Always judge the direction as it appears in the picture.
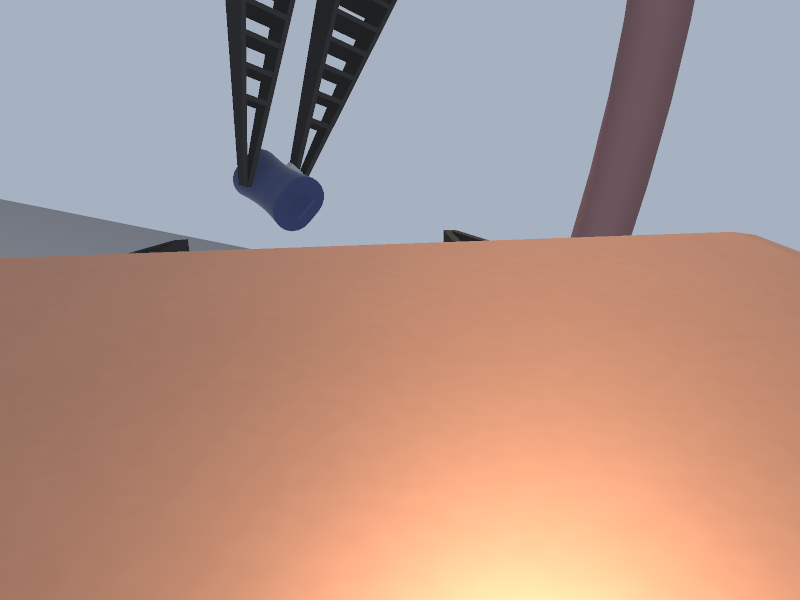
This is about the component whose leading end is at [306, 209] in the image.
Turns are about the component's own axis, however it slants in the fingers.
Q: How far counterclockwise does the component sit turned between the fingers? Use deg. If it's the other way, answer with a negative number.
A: -23
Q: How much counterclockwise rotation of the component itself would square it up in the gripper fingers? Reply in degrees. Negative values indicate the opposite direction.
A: 23
